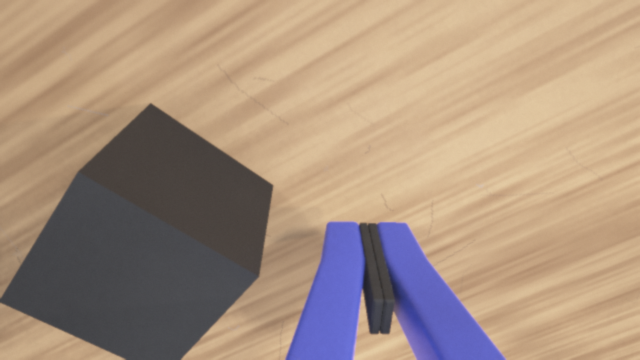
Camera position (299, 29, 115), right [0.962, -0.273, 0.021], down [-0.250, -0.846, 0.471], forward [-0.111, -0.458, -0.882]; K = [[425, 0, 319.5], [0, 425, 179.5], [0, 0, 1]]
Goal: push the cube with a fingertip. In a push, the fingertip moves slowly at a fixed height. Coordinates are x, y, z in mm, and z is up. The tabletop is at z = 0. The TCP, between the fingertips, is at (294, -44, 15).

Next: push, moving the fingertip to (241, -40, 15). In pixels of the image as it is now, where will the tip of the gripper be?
(189, 266)

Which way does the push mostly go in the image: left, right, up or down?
left

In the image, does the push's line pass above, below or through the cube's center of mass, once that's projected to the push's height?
Below it

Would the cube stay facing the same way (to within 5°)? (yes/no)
no
